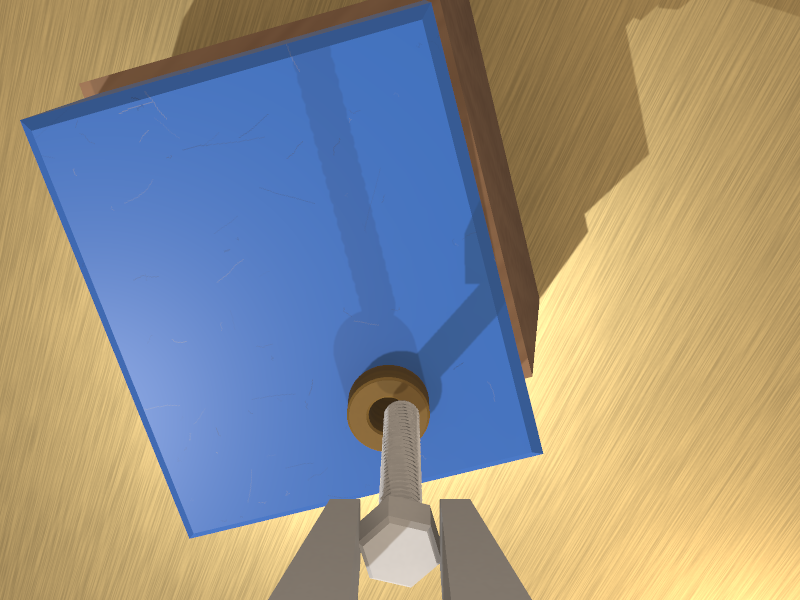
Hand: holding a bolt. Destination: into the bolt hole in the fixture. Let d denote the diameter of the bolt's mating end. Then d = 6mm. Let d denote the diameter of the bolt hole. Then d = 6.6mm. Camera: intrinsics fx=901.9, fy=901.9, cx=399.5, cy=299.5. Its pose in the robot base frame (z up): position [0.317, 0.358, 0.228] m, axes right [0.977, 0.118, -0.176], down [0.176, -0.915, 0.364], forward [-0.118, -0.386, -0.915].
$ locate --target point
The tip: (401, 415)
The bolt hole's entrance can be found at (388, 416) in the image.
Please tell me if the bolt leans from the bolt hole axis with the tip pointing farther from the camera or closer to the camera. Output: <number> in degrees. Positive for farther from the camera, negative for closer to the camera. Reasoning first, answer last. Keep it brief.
Tip at (401, 415)
30 mm back along its center line: (400, 516)
If it were straight, that would be at (402, 516)
The difference has a component of 0.3 px closer to the camera
At about 6.54 px/mm, that's 0.3 / 6.54 = 0.0 mm
Its back end leans asin(0.0 / 30) = 0° that way
=> 0
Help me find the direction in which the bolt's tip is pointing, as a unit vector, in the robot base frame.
[-0.16, -0.07, -0.98]
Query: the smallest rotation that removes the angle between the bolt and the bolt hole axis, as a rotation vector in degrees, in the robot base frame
[0, 0, 0]
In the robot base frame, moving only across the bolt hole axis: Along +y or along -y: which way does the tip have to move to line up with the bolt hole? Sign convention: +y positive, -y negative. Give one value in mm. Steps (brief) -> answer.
Move right ≈ -2.2 mm, along [0.98, 0.11, -0.18]
Move farther from the camera ≈ 1.5 mm, along [0.12, -0.99, 0.05]
y: -2.2 × 0.11 + 1.5 × -0.99 = -1.7 mm
=> -1.7
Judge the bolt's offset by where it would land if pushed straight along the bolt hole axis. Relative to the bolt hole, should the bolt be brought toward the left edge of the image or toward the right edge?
It should be brought toward the left edge.
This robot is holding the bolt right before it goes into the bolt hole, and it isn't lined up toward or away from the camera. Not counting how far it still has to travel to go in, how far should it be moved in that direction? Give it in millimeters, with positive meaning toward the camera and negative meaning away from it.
-1.5 mm
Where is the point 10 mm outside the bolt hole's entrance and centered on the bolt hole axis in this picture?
(387, 444)
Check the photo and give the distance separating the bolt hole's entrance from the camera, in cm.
15.2 cm
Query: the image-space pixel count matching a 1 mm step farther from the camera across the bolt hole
5.4
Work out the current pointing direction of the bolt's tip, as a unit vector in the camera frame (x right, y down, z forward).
[0.01, -0.32, 0.95]
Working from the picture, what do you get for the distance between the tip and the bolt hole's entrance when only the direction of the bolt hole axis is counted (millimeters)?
2.8
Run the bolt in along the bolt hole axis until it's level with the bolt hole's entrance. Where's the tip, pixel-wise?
(401, 408)
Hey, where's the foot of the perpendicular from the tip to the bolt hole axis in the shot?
(388, 423)
